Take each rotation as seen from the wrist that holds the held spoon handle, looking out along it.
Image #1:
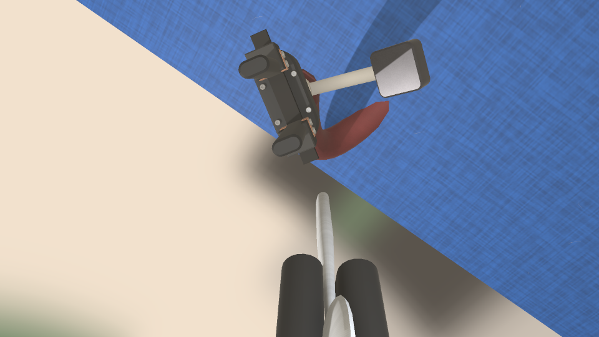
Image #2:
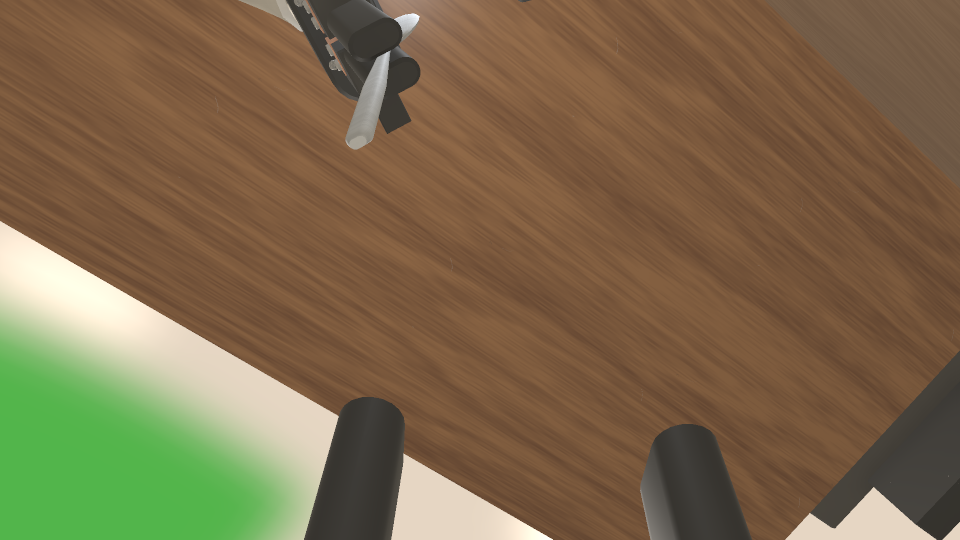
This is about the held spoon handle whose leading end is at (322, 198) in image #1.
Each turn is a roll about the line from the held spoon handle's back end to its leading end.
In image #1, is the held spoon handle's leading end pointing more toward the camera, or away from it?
Away
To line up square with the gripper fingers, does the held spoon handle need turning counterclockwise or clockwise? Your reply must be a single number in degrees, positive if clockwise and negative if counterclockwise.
-5
